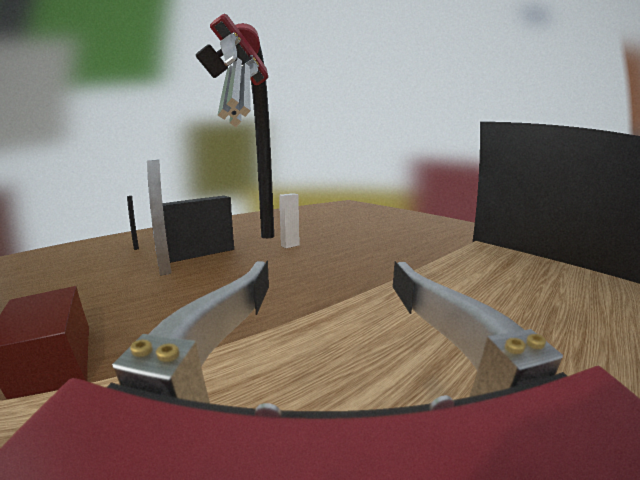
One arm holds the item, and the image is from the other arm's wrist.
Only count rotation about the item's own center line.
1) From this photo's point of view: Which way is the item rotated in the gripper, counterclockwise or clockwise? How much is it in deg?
counterclockwise, 16 deg
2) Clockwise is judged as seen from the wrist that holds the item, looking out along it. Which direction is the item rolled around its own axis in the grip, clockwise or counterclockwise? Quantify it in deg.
clockwise, 16 deg
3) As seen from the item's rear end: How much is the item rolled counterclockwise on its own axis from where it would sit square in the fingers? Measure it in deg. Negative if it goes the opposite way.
-16
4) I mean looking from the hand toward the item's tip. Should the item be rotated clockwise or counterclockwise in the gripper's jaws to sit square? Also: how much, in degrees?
counterclockwise, 16 deg
